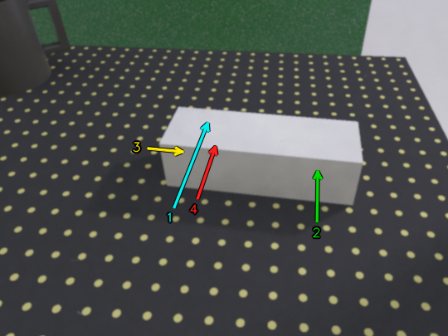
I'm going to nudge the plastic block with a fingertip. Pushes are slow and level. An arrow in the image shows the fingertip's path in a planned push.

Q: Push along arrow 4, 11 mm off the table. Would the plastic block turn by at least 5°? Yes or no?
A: Yes
